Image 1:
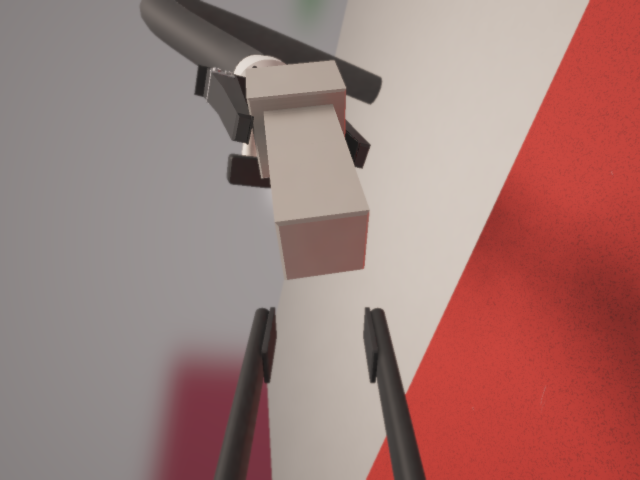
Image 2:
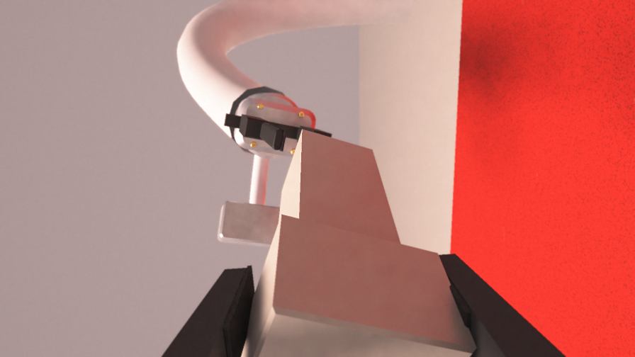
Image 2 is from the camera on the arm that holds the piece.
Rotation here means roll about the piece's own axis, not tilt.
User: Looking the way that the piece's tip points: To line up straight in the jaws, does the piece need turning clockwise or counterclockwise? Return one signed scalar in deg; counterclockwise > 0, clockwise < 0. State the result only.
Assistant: +22
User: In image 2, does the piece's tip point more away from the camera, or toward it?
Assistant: away
